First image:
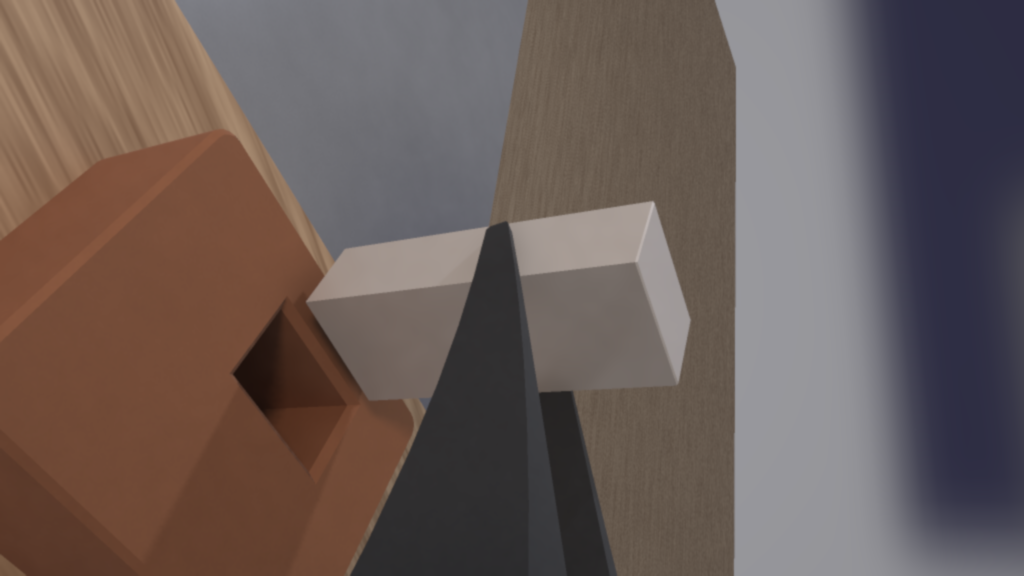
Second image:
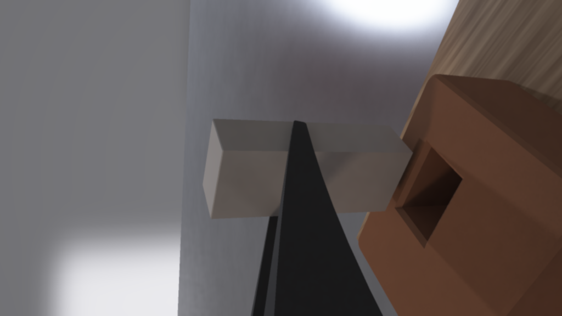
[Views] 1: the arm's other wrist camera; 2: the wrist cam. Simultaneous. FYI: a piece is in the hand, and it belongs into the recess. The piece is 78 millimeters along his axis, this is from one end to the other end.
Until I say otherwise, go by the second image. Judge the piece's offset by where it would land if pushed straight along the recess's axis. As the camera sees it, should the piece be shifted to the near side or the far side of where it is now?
the near side
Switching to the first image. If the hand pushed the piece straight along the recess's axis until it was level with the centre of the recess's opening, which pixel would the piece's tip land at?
[335, 327]
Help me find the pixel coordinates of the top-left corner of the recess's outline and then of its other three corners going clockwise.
[287, 308], [353, 405], [315, 472], [239, 373]
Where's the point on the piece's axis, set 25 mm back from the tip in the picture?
[443, 316]
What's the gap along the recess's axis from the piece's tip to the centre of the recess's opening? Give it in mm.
6.3 mm
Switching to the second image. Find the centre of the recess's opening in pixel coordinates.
[425, 194]
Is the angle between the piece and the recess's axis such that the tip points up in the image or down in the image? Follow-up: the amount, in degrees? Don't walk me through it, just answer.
0.0°
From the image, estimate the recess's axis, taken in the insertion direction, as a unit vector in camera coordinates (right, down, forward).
[0.93, 0.00, 0.36]
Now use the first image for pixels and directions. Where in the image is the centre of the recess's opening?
[301, 390]
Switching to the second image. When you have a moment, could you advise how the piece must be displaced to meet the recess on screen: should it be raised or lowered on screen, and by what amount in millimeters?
Lowered, 11.1 mm
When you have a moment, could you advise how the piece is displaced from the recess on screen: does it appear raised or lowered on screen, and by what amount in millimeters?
Raised, 11.1 mm
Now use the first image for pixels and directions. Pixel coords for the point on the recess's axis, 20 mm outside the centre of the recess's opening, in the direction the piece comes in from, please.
[372, 386]
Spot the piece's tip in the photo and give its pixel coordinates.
[355, 325]
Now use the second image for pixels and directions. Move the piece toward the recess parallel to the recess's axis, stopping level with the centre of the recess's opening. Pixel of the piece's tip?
[399, 168]
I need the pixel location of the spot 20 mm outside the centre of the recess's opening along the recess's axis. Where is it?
[383, 195]
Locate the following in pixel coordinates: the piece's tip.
[387, 168]
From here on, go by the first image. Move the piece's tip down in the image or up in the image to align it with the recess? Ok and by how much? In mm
14.4 mm down
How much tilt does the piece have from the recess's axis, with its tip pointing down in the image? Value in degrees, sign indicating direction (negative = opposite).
0.0
